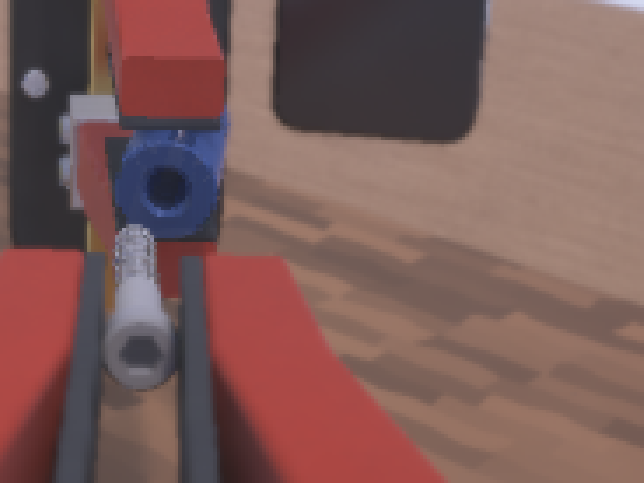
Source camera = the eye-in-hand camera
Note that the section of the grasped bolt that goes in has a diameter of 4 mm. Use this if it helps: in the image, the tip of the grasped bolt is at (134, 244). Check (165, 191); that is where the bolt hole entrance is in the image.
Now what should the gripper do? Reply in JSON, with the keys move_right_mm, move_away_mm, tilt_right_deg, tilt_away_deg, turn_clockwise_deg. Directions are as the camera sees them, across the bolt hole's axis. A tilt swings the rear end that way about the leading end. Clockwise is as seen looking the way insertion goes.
{"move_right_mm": 1.6, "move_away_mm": 2.4, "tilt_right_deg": -5, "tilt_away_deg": 5, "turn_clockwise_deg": 0}

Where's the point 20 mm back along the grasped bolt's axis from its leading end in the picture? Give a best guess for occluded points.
(138, 305)

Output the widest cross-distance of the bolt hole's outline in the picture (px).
42

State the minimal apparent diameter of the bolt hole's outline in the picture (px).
40

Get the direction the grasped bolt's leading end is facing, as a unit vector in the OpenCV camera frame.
[-0.01, -0.25, 0.97]

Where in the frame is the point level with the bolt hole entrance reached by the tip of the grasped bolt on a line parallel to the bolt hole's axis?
(158, 168)

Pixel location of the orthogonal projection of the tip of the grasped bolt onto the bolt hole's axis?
(143, 270)
